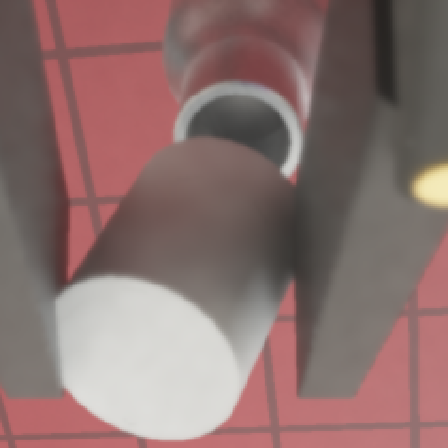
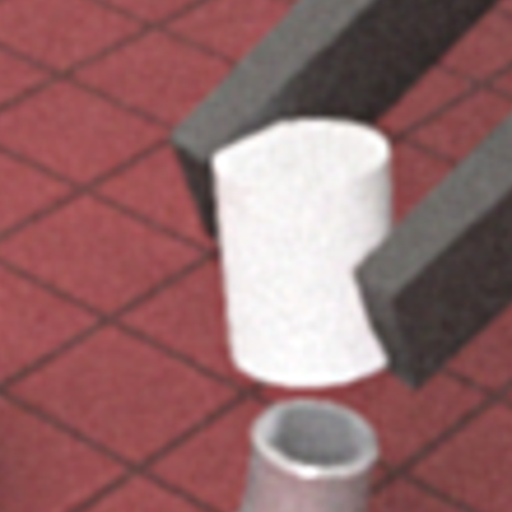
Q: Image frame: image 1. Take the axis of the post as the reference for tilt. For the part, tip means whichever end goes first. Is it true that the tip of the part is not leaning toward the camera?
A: No

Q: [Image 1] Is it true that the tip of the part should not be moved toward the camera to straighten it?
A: Yes

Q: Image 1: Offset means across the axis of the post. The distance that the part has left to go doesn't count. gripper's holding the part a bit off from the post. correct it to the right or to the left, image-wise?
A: to the right

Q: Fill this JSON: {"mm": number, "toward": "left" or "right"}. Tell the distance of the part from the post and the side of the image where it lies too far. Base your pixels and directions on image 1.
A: {"mm": 0.8, "toward": "left"}

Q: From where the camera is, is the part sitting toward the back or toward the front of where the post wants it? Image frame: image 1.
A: back

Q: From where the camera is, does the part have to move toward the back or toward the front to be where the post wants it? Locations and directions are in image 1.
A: front

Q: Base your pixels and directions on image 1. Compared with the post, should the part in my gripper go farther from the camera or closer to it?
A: It should go closer to the camera.

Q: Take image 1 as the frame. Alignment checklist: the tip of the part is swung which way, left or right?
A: right

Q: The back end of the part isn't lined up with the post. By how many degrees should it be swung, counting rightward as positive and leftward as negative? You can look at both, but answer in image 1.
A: +13°

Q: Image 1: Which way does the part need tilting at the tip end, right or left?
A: Left
